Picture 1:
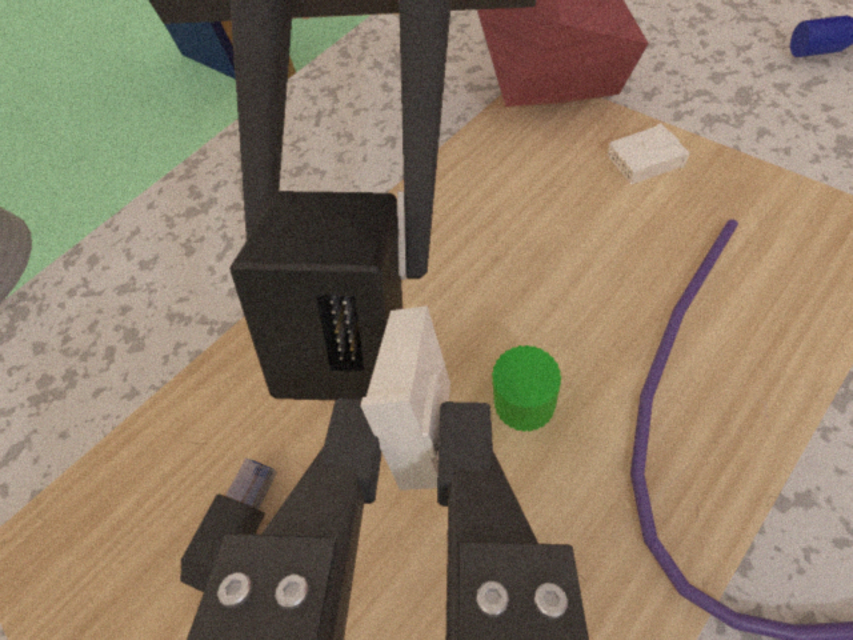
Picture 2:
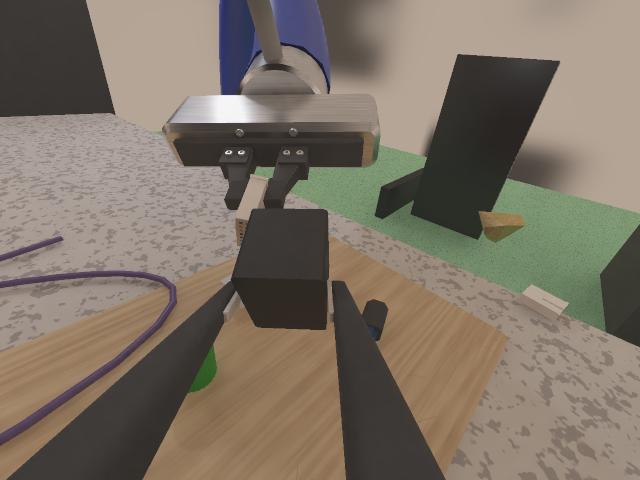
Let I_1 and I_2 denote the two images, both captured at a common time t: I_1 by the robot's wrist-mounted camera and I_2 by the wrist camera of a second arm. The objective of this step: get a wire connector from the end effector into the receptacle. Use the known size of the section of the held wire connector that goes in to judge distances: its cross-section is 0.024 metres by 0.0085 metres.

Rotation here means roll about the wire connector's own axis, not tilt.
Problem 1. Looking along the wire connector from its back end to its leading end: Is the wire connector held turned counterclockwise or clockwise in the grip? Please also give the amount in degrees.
Counterclockwise, 14 degrees

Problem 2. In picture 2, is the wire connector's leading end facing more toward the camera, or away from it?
Toward

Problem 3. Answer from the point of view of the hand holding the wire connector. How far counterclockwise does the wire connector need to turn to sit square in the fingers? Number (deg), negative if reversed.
-14

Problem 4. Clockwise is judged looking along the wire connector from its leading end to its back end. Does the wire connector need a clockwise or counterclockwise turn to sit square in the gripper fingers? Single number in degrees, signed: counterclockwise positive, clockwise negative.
+14
